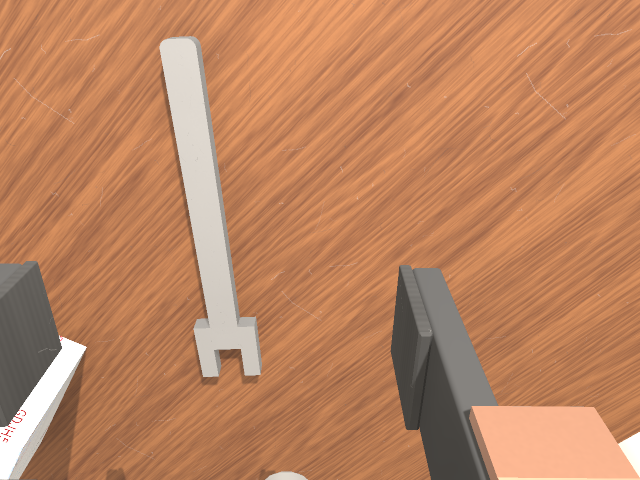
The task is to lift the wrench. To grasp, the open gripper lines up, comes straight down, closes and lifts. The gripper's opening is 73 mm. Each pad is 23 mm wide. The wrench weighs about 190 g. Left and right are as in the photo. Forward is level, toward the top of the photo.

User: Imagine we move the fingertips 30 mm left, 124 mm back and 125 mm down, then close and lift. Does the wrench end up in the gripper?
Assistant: Yes

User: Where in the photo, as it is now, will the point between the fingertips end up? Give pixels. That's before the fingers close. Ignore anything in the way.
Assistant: (227, 361)
